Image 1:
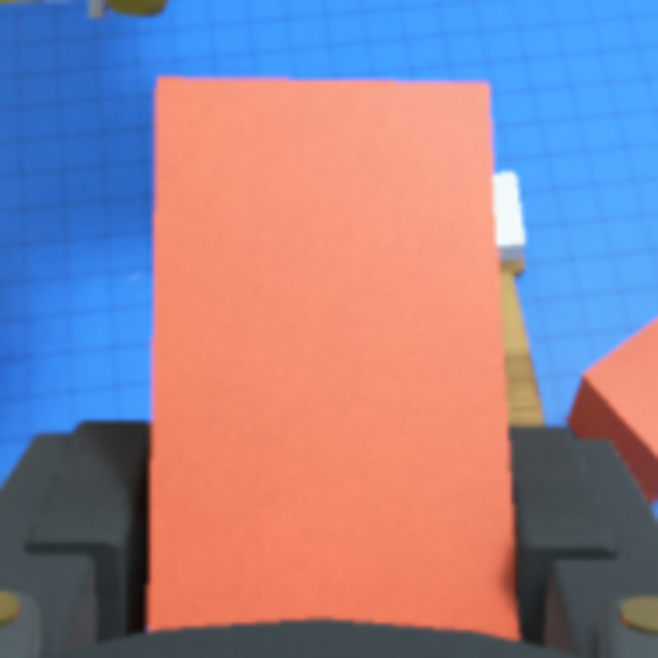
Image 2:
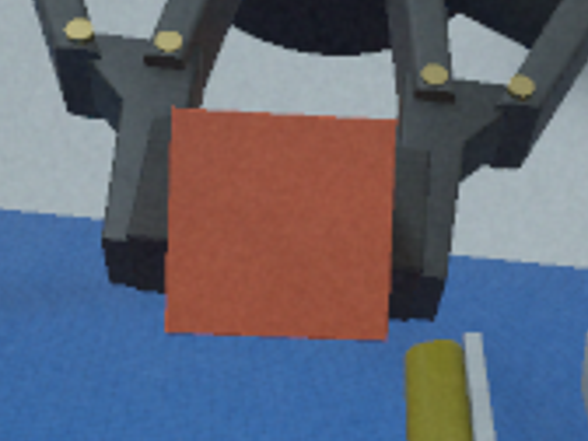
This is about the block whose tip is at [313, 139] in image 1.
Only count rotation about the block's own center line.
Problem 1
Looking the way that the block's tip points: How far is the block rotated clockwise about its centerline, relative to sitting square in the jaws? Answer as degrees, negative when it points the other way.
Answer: 4
